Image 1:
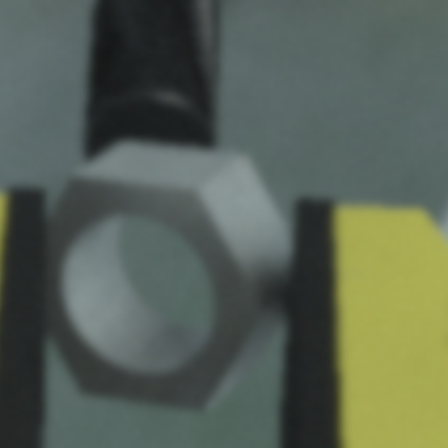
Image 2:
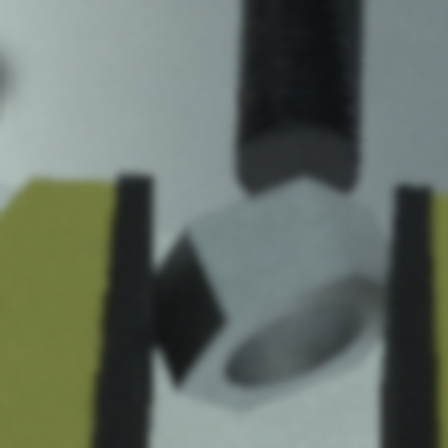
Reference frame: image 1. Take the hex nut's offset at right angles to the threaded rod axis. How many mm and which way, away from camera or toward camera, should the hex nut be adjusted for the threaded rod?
1 mm toward the camera.
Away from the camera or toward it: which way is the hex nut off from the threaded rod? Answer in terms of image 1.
away
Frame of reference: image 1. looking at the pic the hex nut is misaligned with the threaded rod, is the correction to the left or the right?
to the left
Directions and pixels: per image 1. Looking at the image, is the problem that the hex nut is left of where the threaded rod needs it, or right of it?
It's right of it.
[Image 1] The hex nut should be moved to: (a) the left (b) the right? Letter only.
a
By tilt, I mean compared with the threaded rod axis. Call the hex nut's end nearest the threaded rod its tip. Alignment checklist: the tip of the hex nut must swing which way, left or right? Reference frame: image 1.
left
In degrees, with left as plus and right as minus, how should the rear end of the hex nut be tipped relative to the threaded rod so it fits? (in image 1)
-24.2°
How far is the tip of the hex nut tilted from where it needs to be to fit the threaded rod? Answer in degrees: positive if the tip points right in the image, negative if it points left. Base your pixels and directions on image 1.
+24.2°
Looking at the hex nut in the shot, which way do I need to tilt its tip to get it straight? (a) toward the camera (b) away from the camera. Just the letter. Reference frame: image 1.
a
